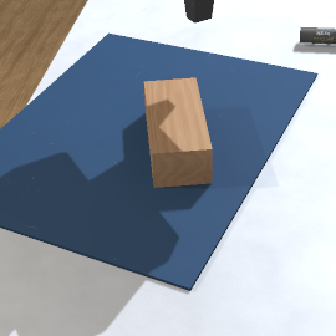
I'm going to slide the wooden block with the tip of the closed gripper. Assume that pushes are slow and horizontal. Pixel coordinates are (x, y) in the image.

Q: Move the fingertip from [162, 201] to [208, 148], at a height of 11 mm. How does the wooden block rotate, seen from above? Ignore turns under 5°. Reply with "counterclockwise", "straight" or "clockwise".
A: counterclockwise
